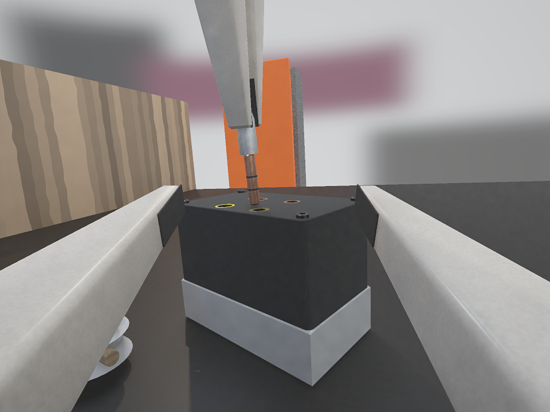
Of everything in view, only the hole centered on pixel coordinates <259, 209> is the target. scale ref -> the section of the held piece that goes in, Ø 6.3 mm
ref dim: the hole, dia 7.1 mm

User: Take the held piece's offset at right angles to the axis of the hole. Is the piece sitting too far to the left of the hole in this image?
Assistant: Yes
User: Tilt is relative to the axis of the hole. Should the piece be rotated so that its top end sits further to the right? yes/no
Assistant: yes
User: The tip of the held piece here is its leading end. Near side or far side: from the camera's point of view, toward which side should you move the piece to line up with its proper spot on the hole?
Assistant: Near side
